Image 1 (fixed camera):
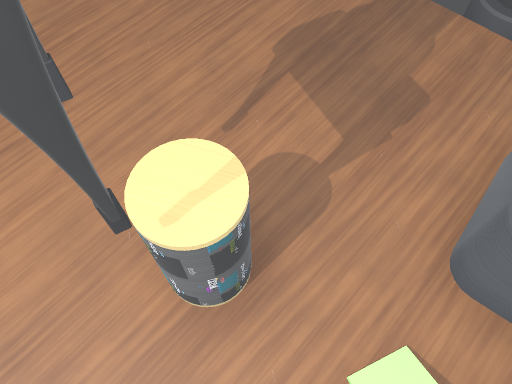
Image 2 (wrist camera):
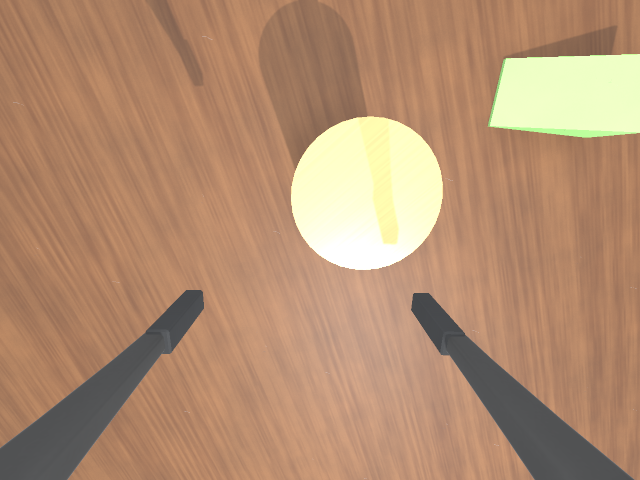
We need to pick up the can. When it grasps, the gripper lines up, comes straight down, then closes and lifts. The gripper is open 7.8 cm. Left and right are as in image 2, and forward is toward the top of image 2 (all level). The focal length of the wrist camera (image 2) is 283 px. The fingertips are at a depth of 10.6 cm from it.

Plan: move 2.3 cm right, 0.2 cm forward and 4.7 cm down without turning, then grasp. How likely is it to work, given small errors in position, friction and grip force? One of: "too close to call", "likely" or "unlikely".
unlikely
